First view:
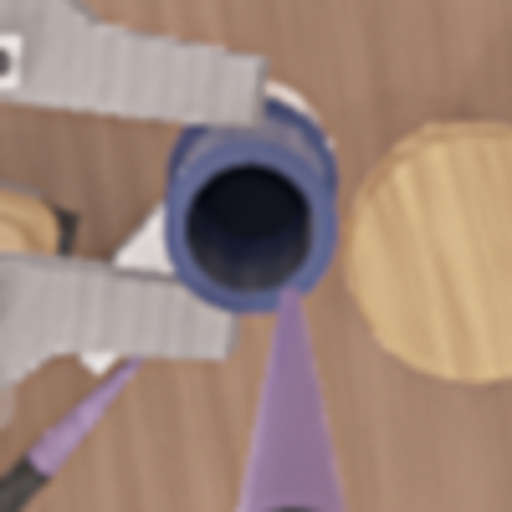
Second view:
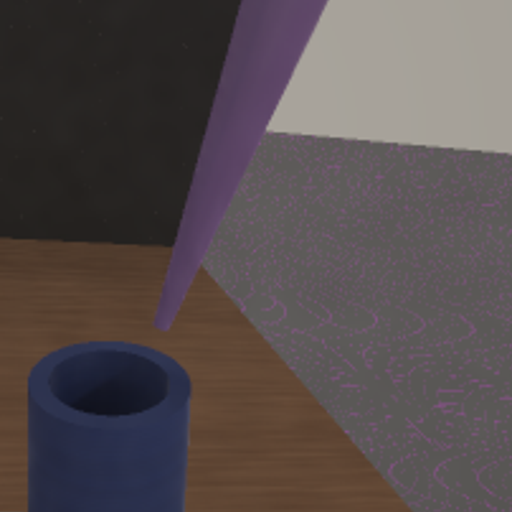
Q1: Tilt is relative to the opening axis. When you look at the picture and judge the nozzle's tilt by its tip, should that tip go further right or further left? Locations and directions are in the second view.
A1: The tip should go further right.
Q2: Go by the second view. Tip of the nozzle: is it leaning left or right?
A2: Left.
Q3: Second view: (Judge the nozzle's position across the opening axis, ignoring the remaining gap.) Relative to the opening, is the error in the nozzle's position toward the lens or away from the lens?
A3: Away from the lens
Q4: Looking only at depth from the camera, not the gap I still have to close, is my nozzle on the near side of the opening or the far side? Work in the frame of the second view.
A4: It's on the far side.
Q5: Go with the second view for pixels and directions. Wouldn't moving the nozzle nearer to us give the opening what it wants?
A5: Yes
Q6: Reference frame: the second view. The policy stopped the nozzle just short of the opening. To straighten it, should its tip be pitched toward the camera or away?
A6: Its tip should be pitched away from the camera.
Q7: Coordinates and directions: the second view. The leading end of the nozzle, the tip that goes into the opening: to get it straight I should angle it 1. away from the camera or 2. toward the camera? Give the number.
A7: 1
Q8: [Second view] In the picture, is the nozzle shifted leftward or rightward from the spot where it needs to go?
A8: It's shifted rightward.
